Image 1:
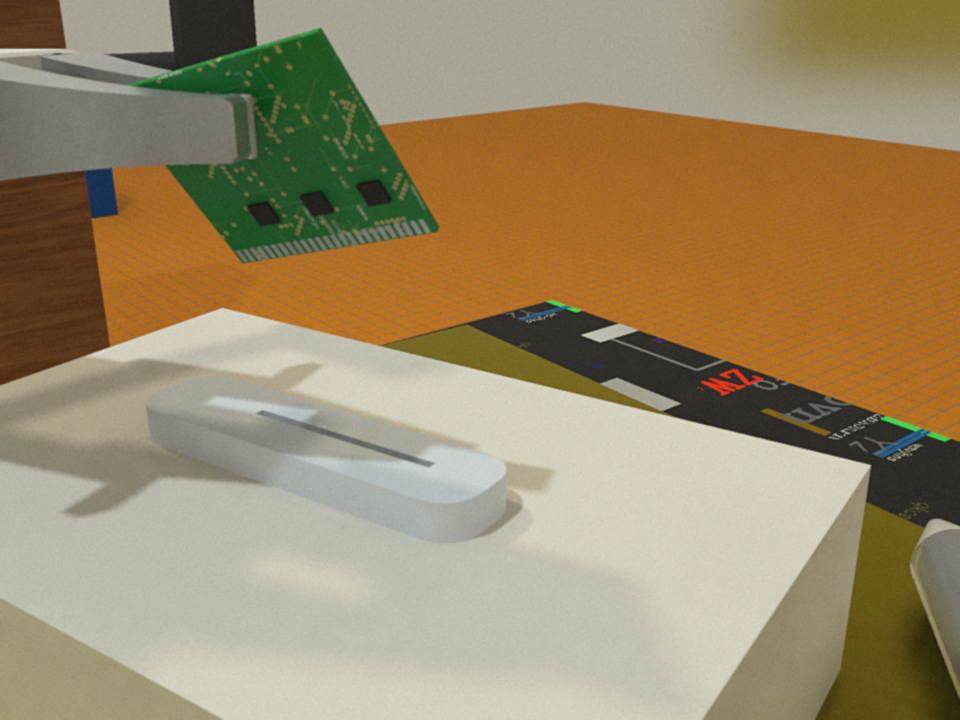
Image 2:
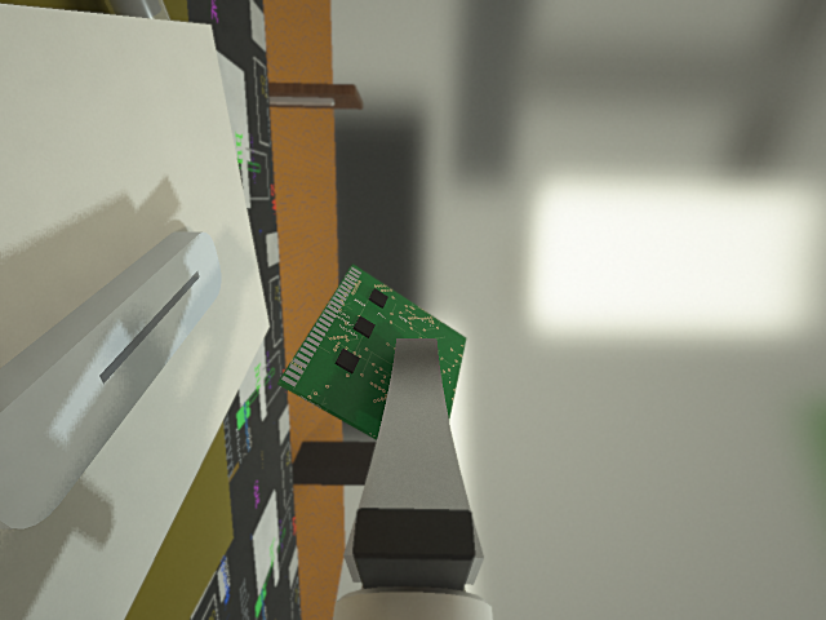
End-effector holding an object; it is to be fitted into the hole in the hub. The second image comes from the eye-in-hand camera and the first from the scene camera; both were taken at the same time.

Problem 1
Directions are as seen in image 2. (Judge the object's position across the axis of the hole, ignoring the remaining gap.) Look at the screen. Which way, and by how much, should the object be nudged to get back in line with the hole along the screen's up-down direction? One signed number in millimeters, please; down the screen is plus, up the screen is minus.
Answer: +1 mm

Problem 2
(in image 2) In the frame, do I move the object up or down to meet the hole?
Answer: down

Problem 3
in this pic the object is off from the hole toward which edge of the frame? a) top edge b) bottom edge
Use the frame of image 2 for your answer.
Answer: a

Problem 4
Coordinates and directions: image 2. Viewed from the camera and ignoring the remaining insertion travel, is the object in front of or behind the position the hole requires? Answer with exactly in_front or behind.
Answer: behind

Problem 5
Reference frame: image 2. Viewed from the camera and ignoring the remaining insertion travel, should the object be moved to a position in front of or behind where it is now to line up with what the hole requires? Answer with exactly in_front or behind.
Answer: in_front

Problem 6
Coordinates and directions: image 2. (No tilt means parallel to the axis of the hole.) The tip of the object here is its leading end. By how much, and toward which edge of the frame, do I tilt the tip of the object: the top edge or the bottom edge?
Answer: 31° toward the bottom edge

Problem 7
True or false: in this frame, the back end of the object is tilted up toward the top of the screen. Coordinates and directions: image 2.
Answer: False

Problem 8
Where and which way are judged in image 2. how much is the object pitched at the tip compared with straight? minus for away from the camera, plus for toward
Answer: +12°
